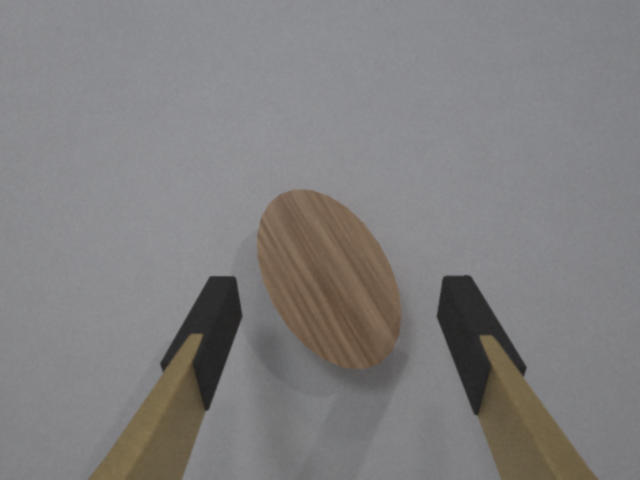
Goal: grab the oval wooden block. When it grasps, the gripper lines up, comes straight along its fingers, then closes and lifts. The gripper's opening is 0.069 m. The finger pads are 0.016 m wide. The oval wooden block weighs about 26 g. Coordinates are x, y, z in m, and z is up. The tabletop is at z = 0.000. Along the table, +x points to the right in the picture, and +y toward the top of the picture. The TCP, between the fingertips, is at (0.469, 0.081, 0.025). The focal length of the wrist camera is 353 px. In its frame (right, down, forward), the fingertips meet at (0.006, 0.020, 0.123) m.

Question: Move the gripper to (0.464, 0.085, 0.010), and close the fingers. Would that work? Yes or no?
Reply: Yes

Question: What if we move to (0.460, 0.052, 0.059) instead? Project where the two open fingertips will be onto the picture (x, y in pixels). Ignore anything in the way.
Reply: (159, 410) and (451, 415)

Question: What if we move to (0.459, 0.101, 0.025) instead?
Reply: (217, 241) and (407, 240)

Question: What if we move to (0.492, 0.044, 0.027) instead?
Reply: (303, 413) and (525, 417)

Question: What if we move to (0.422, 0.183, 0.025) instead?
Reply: (143, 52) and (306, 46)

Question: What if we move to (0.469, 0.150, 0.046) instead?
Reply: (233, 85) and (441, 79)

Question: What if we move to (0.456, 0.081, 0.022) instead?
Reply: (207, 297) and (400, 297)
